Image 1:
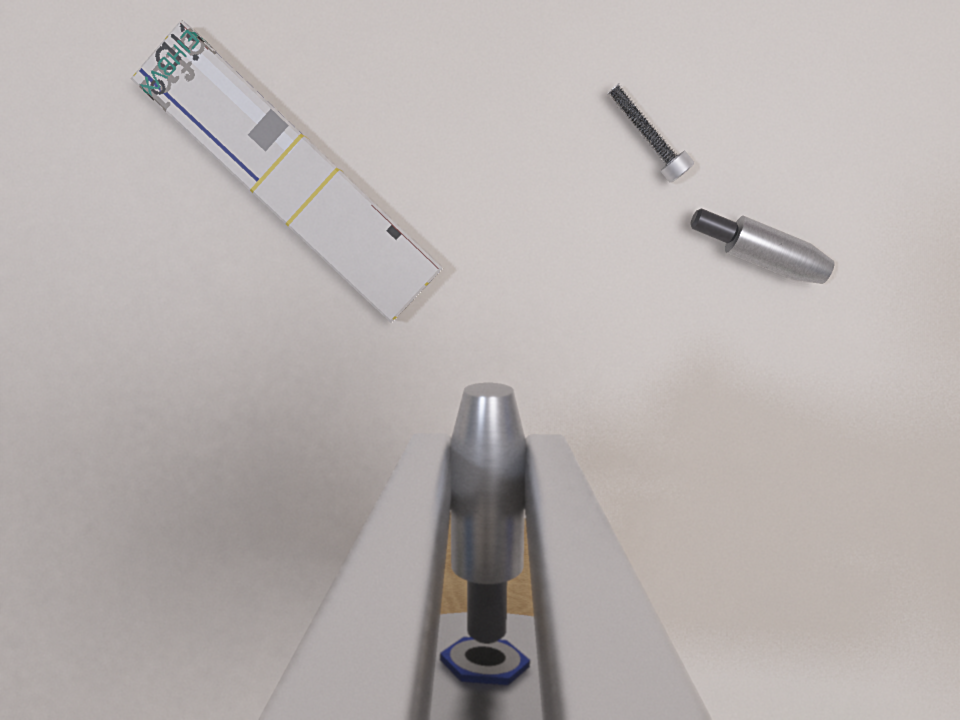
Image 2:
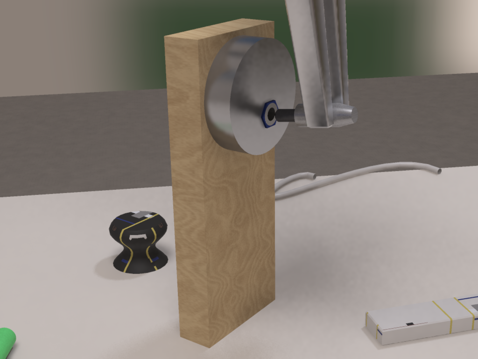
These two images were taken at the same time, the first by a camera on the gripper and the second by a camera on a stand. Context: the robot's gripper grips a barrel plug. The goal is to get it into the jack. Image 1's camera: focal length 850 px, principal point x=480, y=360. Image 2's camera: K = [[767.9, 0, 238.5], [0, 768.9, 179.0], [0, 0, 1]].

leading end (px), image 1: x=486, y=635
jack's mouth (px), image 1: x=485, y=656
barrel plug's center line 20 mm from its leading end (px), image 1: x=487, y=504
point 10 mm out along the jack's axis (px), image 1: x=491, y=588
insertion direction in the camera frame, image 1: [-0.08, 0.99, 0.14]
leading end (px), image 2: x=277, y=115
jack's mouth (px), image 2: x=271, y=114
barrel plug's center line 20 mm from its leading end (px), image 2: x=318, y=115
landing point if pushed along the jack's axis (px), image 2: x=271, y=114
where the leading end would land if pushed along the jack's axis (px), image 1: x=485, y=655
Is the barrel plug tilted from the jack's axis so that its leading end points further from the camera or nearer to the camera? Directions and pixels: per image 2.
nearer
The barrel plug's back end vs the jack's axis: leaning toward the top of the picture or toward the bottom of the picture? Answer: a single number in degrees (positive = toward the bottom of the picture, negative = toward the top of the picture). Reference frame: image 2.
-8.6
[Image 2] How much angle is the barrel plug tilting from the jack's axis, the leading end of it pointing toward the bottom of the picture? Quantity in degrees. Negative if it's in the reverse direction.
+8.6
